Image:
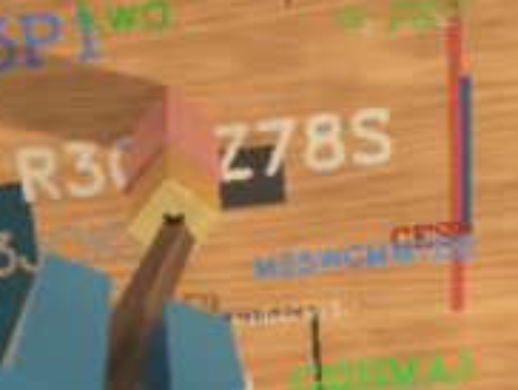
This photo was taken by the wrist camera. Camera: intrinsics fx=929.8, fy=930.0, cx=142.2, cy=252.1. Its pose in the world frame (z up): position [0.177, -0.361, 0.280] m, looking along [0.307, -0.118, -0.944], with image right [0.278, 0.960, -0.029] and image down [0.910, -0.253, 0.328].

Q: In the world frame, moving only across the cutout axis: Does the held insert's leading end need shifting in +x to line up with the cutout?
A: yes

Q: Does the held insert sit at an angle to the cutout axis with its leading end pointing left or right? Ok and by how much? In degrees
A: right, 8 degrees

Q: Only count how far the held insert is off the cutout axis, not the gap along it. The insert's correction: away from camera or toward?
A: Away from the camera.

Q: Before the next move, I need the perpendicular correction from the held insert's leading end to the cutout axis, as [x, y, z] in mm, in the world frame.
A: [4.7, -2.2, 0.0]

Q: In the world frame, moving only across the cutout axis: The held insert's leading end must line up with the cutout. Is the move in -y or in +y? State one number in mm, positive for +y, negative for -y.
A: -2.2

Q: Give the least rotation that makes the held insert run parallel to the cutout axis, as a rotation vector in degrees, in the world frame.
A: [-7, 5, 0]

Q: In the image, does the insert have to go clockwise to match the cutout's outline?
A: Yes.

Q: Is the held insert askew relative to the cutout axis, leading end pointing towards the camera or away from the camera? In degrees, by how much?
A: away, 3 degrees
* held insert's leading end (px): (177, 235)
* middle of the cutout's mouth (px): (173, 226)
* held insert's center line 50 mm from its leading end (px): (134, 323)
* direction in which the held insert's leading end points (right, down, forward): [0.16, -0.28, 0.95]
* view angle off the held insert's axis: 17 degrees
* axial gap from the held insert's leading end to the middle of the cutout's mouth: 22.4 mm
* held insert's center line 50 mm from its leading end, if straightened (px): (179, 338)
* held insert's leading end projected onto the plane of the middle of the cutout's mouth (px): (177, 204)
